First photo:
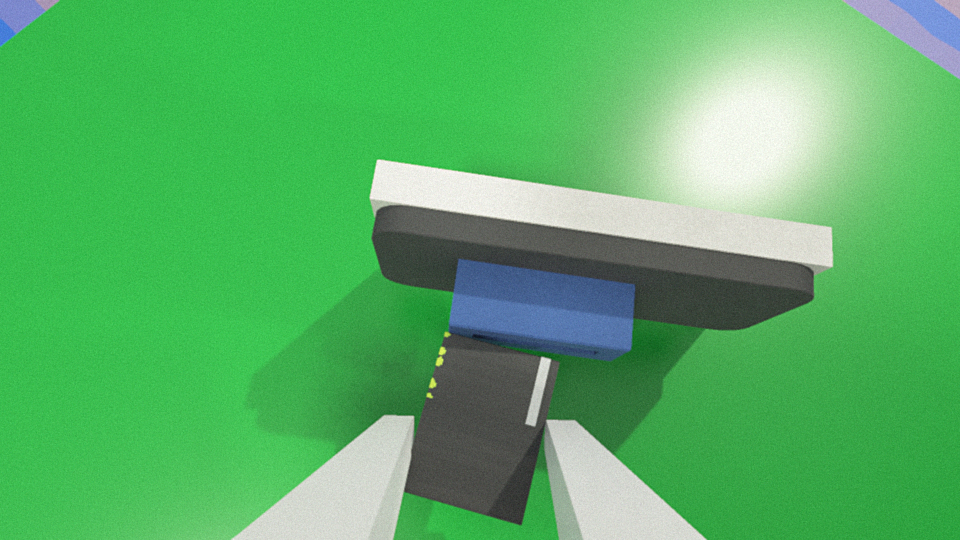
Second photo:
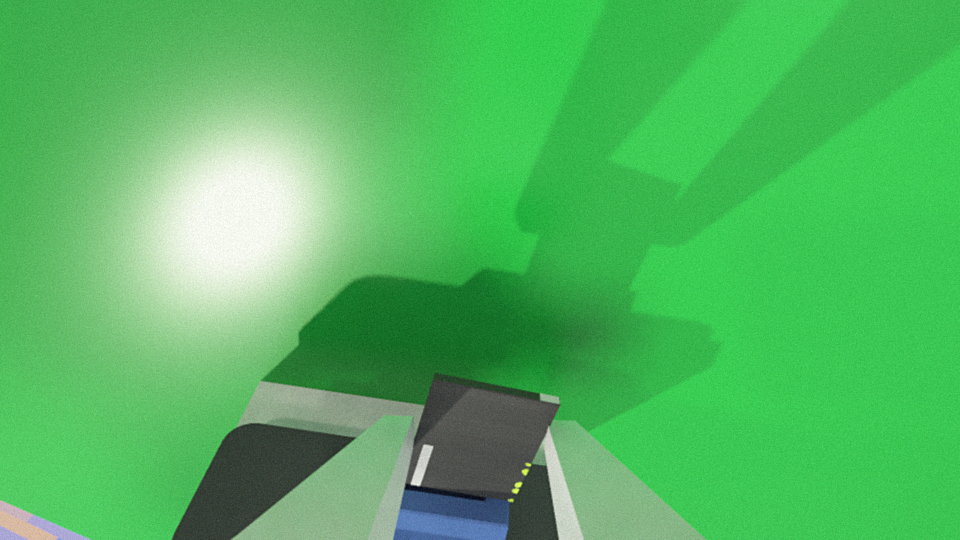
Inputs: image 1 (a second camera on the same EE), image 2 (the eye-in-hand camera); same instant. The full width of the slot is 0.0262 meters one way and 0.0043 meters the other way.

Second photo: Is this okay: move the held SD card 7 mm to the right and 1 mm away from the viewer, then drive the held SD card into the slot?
Not yet. That move goes the wrong way. Tilt the held SD card's rear end 8 deg to the left, pivoting on its leading end. Turn it 4 deg clockwise, as seen from its rear end. Move the held SD card 7 mm to the left and 1 mm away from the viewer. Then guide it straight in.
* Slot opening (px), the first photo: [534, 344]
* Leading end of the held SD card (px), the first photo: [502, 347]
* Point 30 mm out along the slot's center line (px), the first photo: [518, 496]
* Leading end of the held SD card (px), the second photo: [458, 488]
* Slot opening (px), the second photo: [426, 484]
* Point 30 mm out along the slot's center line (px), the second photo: [438, 387]
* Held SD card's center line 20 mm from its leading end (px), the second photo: [481, 429]
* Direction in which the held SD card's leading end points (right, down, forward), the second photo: [-0.25, 0.77, 0.58]
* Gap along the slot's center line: 2 mm
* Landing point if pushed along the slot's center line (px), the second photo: [457, 493]
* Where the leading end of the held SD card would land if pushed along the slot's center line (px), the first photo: [503, 339]
